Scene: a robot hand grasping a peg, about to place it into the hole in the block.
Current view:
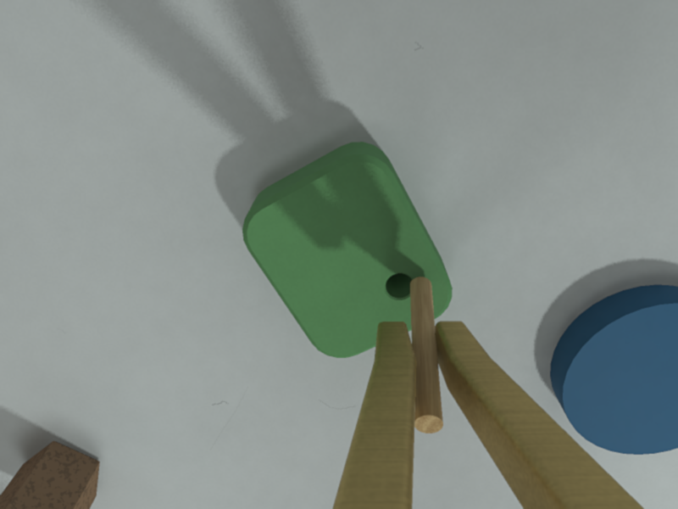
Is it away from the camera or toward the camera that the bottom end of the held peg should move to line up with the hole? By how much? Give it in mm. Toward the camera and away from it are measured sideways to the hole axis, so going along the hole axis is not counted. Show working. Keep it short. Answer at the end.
Tip at (420, 285), hole at (399, 286)
Gap along the axis ≈ 2.4 mm
Pushed straight in, it lands at (419, 281)
Its miss has a component of 0.9 px toward the camera
Scale that way ≈ 3.26 px/mm
Offset = 0.9 / 3.26 = 0.3 mm
=> Away, 0.3 mm

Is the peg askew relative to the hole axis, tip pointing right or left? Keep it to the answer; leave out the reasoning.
Right

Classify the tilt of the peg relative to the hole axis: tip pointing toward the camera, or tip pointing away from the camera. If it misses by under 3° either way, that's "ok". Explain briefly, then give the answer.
If it were straight, the peg would be seen about 28° from end-on
It's seen about 38° from end-on
Its rear end leans 38 - 28 = 10° away from the camera, so its tip points toward the camera
=> Toward

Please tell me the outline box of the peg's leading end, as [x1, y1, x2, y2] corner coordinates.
[410, 276, 431, 293]

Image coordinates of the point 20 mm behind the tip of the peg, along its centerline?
(423, 337)

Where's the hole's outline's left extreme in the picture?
(385, 289)

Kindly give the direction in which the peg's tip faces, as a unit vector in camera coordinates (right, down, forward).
[0.09, -0.57, 0.82]

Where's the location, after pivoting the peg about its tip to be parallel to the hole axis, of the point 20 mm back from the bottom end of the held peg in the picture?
(431, 324)

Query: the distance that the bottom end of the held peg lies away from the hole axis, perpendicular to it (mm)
5.6 mm
